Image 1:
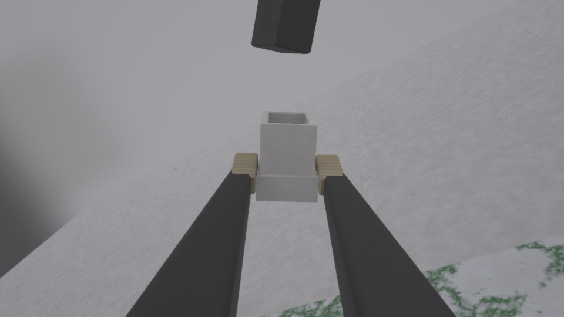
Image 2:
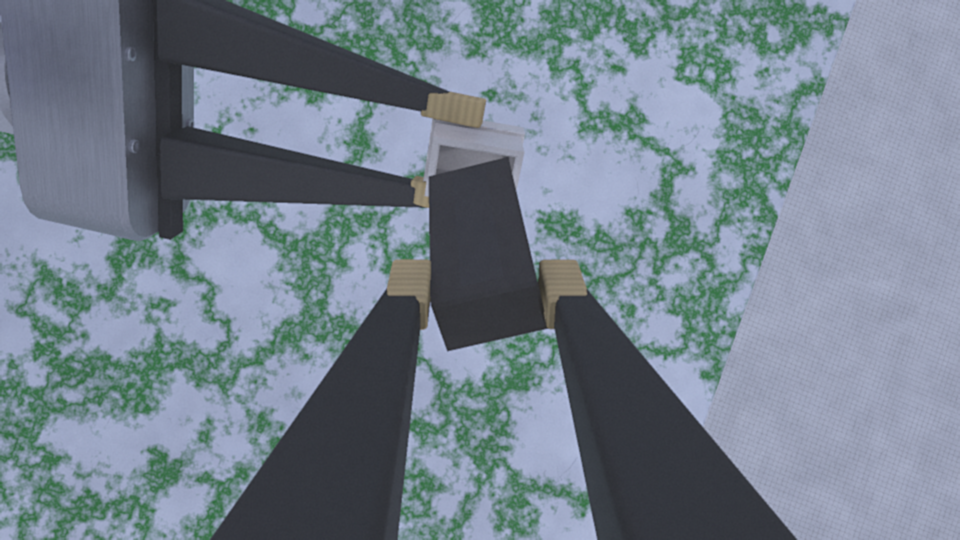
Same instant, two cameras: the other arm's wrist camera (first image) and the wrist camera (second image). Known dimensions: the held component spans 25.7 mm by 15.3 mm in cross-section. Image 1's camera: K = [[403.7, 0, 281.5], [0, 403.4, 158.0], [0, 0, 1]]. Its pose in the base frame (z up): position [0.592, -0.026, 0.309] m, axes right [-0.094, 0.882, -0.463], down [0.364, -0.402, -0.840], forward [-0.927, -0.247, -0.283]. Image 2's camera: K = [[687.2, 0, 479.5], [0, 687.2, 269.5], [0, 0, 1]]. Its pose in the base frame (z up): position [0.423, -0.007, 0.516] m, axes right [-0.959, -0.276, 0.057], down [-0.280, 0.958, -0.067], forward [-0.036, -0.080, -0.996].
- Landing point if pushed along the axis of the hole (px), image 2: x=473, y=161
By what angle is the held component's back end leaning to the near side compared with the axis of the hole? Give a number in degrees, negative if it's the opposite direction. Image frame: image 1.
-5
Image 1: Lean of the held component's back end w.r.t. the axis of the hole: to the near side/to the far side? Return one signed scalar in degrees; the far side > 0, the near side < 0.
5
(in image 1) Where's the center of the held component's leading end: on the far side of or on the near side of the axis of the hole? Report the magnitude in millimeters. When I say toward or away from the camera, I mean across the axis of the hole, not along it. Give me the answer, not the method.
Near side, 1 mm
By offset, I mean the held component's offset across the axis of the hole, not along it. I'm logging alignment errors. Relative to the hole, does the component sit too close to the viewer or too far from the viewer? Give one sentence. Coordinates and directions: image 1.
It sits too close to the viewer.
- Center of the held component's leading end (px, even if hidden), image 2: x=473, y=186
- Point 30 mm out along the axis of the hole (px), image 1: x=290, y=44
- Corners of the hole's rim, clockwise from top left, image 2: x=439, y=145, x=515, y=157, x=506, y=201, x=433, y=190
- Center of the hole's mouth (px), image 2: x=473, y=174
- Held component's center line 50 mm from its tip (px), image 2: x=485, y=277
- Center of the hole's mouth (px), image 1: x=287, y=117
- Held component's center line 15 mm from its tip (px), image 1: x=285, y=12
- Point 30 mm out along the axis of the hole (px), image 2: x=474, y=202
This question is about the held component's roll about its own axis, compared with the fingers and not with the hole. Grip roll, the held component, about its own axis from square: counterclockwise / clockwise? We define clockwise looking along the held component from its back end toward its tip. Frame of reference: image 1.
Counterclockwise
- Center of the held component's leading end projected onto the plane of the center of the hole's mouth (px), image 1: x=277, y=117
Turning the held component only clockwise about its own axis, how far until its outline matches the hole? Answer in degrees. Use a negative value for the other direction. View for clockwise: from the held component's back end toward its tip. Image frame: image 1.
24
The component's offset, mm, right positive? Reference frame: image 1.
-4 mm
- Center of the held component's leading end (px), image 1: x=279, y=50
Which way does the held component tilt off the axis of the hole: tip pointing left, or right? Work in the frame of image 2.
Left
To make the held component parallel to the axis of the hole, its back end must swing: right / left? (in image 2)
Left
